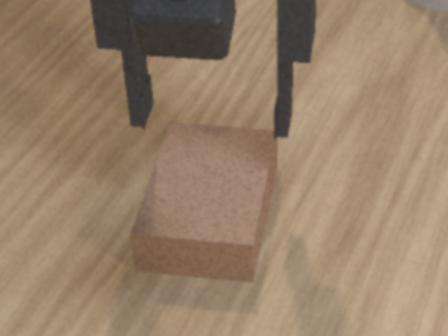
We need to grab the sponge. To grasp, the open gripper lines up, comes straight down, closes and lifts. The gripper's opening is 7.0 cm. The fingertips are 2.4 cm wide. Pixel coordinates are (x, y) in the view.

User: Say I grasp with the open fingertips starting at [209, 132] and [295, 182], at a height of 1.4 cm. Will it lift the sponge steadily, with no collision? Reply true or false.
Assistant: false
